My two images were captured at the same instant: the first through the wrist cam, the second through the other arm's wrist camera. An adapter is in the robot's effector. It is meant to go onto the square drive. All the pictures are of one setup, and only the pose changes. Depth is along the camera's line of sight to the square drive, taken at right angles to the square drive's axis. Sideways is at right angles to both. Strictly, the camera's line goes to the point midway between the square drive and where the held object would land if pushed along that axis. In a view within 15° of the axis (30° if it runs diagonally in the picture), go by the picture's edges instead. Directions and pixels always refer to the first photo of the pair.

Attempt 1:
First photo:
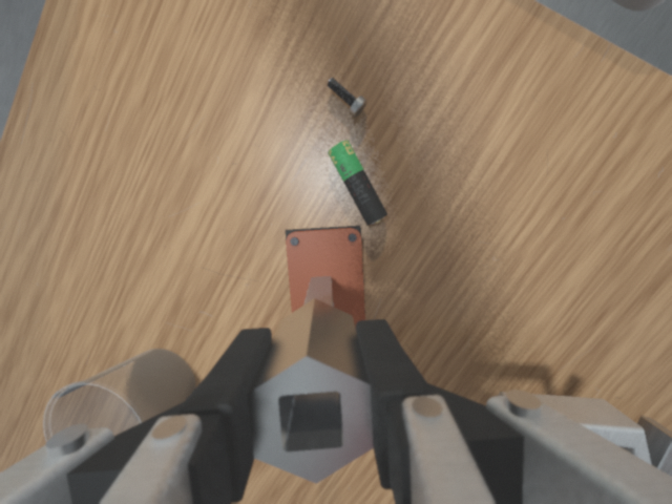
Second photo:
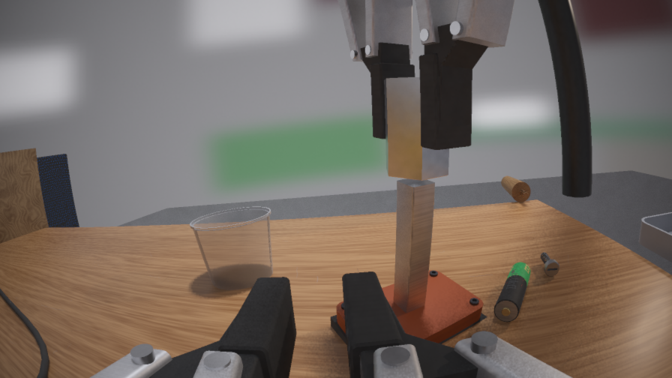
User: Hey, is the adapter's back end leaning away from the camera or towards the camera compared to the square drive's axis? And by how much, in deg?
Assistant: 0.0°

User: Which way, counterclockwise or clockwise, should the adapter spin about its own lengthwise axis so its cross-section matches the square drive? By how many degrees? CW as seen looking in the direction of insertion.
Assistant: 0.0°

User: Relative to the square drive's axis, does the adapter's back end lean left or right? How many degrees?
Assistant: 0.0°
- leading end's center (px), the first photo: (317, 337)
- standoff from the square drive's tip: 4.5 mm

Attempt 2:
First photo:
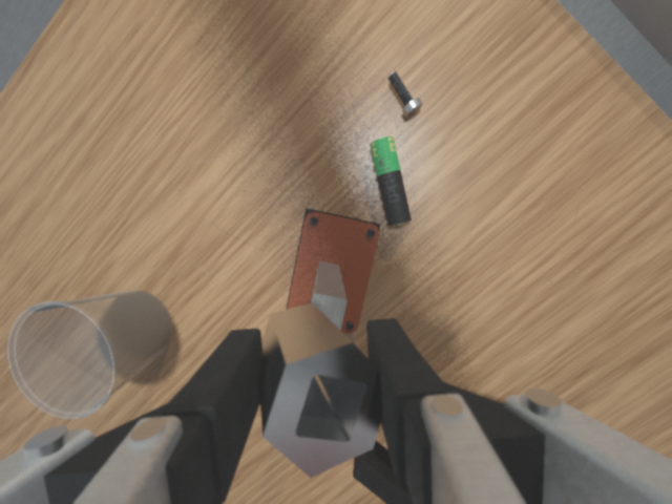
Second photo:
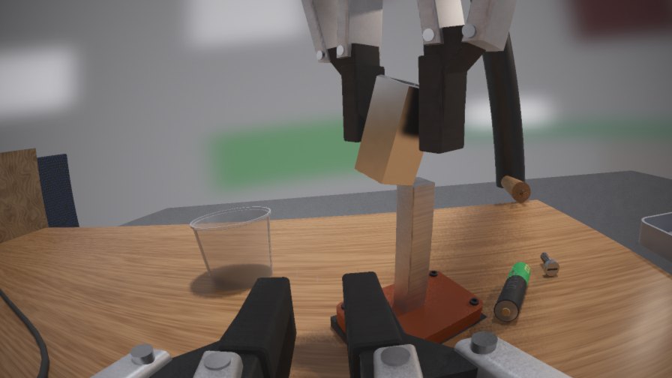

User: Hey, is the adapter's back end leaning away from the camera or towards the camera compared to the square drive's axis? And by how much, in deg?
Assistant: towards, 8.0°

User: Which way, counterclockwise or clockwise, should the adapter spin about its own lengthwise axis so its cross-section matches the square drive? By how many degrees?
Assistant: counterclockwise, 7.9°

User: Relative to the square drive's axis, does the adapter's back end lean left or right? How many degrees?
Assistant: right, 15.5°
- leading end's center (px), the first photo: (298, 342)
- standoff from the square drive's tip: 4.4 mm

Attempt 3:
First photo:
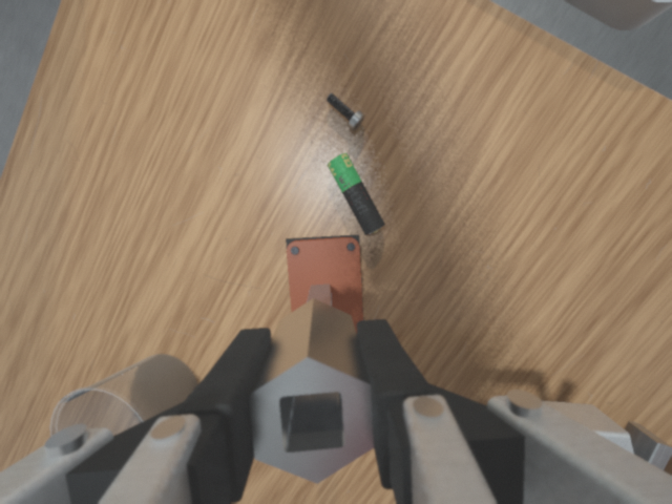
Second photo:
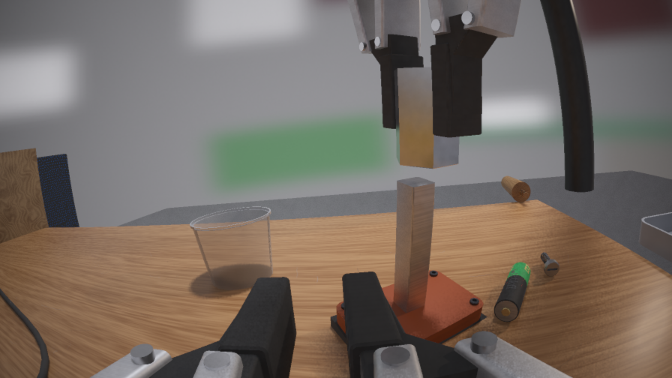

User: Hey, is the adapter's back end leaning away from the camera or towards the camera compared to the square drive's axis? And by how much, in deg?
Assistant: away, 0.7°

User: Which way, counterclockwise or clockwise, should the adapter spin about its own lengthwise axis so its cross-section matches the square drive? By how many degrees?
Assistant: 0.0°

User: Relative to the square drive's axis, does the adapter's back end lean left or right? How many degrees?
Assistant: right, 1.0°
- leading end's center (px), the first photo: (316, 337)
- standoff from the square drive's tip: 8.8 mm

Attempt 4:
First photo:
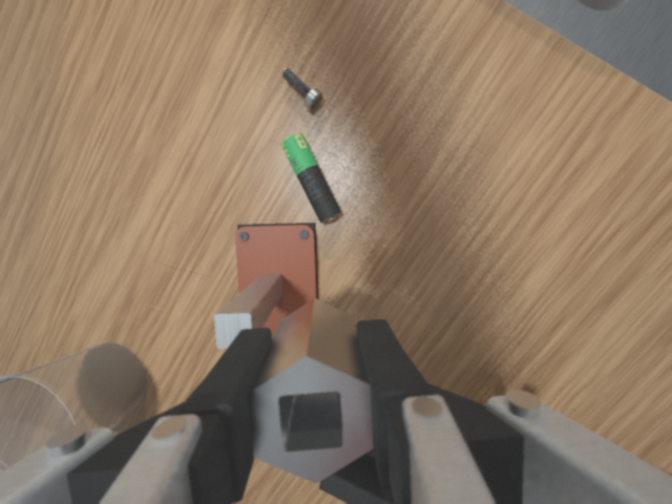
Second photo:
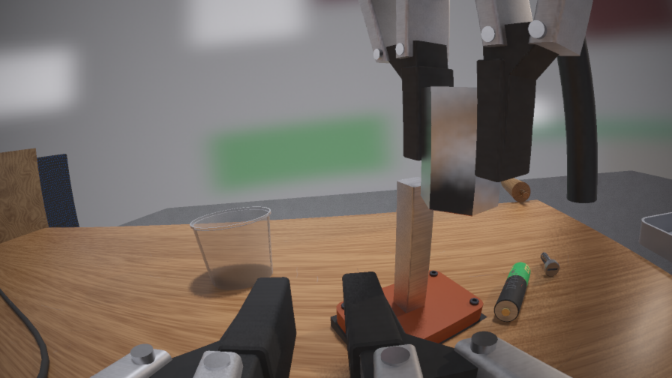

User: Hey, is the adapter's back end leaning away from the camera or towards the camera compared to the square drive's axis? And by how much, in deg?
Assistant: 0.0°

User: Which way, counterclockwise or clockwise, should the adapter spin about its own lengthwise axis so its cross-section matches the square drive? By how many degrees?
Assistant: clockwise, 2.1°

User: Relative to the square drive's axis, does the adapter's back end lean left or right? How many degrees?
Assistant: 0.0°
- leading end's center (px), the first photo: (317, 337)
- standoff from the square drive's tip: 0.1 mm
